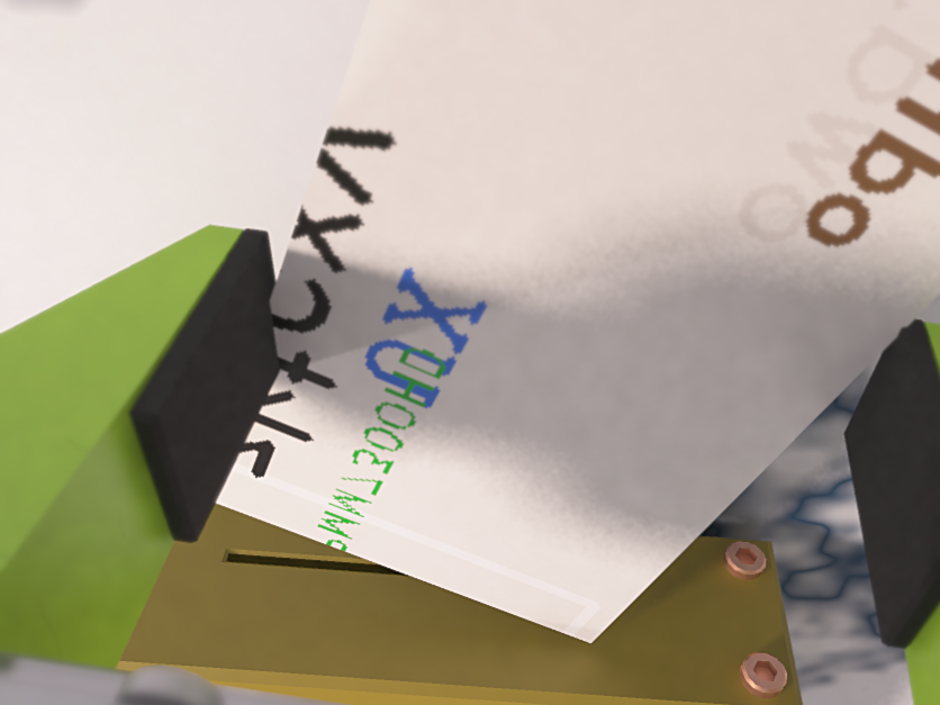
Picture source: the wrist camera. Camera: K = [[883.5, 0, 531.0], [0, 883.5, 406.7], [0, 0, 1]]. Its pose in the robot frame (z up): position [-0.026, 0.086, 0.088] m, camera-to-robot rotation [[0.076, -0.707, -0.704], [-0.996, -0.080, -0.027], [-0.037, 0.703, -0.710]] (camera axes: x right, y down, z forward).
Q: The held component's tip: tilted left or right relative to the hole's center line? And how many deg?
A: 21° left

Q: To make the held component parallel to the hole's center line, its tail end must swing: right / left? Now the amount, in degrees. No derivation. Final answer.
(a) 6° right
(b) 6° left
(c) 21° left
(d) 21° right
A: c

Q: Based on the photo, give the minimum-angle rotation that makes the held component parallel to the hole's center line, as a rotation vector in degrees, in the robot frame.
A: [0, -1, 21]

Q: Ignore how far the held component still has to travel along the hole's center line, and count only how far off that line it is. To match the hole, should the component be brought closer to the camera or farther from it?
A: Farther

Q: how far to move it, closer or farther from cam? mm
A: farther, 8 mm

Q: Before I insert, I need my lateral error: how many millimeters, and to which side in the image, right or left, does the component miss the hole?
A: 1 mm, left

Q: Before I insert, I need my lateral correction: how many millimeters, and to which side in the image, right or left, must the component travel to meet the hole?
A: 1 mm, right

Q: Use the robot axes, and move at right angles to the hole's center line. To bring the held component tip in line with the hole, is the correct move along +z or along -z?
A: -z

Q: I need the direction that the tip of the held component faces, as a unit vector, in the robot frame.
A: [-0.93, 0.36, 0.01]

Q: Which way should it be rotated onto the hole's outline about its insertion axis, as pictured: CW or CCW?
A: CCW

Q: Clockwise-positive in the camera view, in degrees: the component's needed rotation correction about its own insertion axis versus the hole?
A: -5°

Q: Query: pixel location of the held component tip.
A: x=407, y=572

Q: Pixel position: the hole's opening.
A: x=416, y=569

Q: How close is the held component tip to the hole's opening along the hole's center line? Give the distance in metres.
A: 0.011 m

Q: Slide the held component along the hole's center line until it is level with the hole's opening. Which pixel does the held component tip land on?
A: x=409, y=616

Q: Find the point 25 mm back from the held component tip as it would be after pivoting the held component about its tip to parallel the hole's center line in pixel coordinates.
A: x=402, y=442

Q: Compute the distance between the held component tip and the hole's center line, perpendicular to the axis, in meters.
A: 0.008
